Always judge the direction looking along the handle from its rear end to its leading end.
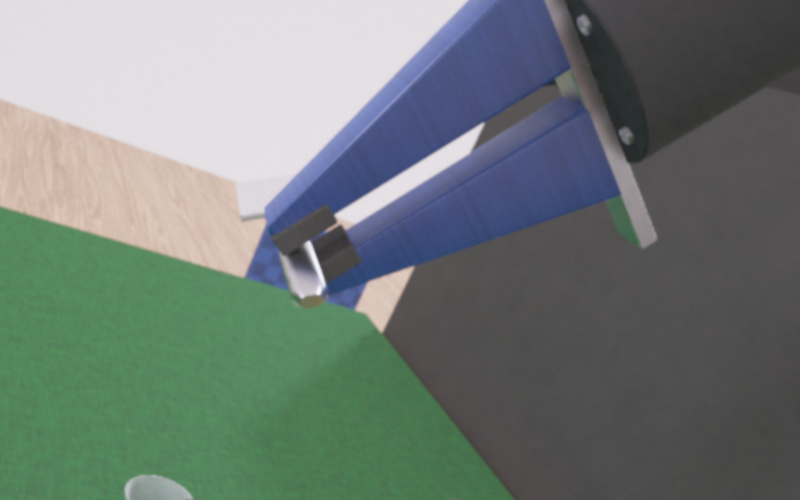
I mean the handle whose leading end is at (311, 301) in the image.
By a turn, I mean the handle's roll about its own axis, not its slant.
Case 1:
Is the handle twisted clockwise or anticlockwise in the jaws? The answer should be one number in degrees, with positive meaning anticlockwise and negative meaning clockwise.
24
